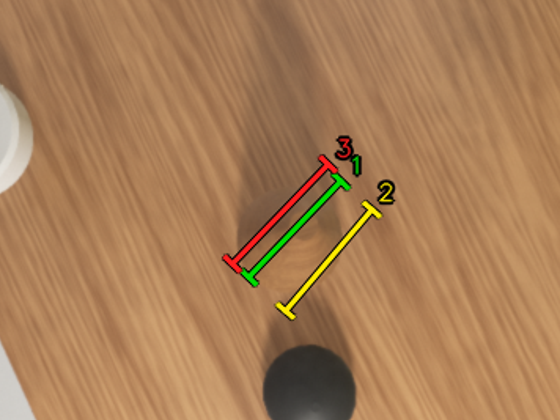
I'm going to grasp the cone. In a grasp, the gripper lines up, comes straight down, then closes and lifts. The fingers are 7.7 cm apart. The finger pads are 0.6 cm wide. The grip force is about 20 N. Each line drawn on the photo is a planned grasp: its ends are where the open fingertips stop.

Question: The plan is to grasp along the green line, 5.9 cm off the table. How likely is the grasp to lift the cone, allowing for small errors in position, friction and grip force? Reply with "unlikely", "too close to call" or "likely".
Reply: likely
